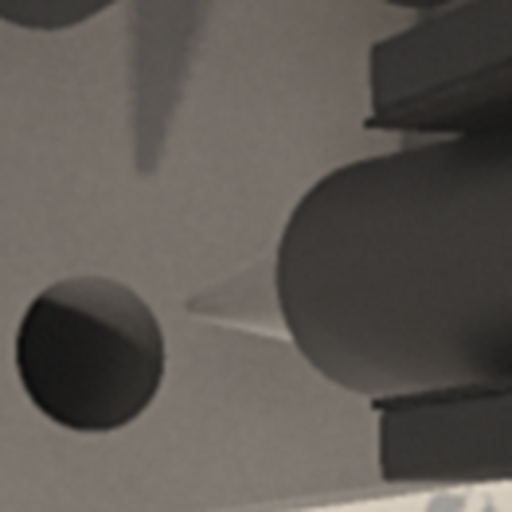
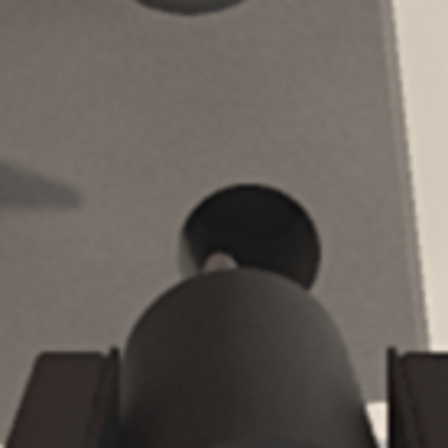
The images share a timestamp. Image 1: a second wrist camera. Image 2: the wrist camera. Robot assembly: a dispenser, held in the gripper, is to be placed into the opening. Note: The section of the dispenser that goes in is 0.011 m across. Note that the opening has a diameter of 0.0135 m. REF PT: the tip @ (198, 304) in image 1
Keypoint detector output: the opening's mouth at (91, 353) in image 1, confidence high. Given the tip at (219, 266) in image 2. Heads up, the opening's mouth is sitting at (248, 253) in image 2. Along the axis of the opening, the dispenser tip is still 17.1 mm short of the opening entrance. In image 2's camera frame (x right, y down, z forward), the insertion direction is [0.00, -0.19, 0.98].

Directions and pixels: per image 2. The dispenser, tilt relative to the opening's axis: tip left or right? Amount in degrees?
Left, 3 degrees
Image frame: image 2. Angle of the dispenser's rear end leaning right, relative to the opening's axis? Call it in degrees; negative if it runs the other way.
3
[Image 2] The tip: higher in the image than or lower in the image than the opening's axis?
Higher
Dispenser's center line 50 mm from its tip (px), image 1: (502, 261)
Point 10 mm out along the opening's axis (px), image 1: (132, 343)
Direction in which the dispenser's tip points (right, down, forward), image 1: [-0.42, -0.02, 0.91]
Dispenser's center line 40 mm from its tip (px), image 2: (239, 408)
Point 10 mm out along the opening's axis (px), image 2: (248, 279)
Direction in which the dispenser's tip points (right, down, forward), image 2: [-0.05, -0.19, 0.98]
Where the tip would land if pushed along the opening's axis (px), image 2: (222, 222)
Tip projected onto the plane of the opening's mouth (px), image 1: (123, 325)
